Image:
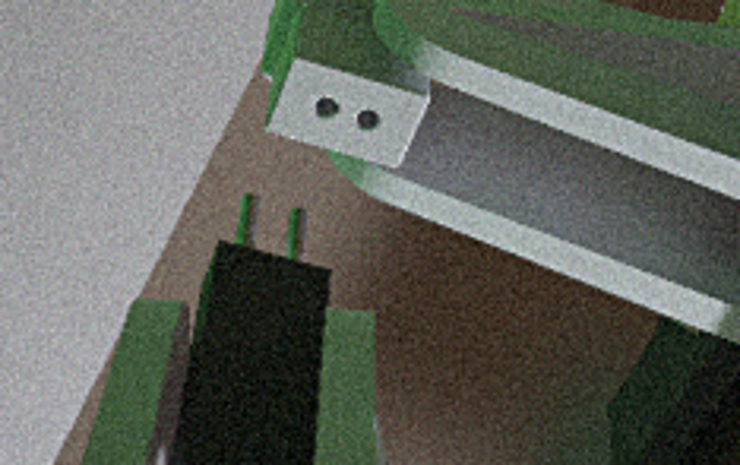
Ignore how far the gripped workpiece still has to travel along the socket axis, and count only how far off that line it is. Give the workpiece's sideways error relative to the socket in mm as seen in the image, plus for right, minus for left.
-7 mm
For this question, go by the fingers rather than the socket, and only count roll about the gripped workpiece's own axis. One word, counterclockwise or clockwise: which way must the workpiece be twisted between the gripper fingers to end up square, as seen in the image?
counterclockwise
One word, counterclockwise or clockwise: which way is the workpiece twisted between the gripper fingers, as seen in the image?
clockwise
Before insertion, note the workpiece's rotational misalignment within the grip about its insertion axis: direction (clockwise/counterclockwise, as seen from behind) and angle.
Clockwise, 15°
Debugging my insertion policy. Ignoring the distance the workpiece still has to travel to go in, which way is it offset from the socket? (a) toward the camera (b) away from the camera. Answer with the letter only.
a
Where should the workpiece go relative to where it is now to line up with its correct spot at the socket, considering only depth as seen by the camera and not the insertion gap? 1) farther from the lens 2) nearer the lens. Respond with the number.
1
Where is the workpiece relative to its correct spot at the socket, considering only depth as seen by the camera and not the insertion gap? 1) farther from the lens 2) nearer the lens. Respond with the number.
2
